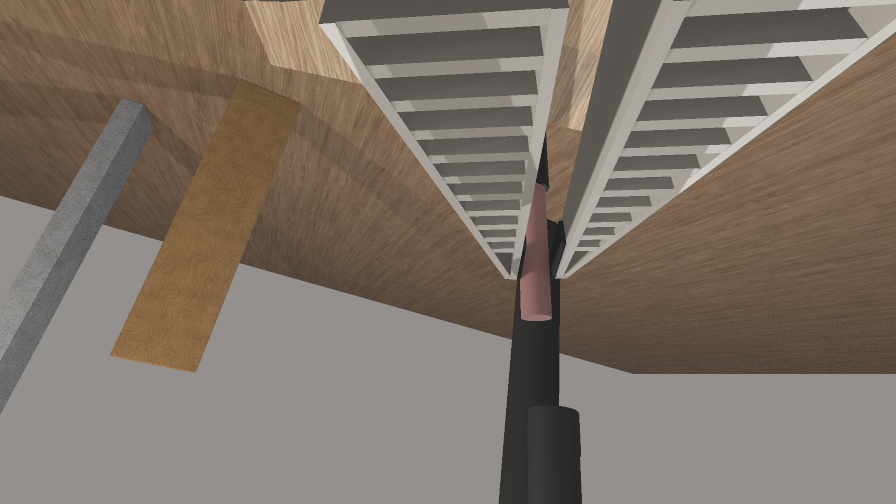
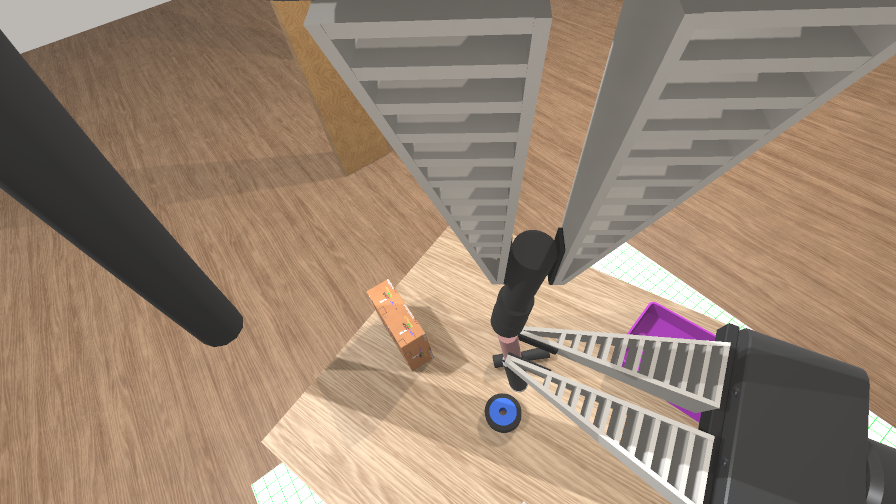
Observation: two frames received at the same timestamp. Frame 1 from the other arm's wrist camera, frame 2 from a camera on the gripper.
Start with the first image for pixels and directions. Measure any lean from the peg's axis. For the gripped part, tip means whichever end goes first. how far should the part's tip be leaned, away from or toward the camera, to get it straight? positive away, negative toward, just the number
-11.6°
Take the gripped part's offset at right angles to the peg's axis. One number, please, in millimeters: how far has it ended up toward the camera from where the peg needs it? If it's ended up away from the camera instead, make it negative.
+3 mm
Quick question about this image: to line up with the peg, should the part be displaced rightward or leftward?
It should be displaced leftward.
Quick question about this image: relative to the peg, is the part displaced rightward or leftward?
It's displaced rightward.
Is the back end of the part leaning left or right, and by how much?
Left, 2.2°
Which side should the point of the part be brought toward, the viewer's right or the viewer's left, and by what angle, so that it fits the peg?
The viewer's left, 2.2°
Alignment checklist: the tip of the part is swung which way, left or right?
right
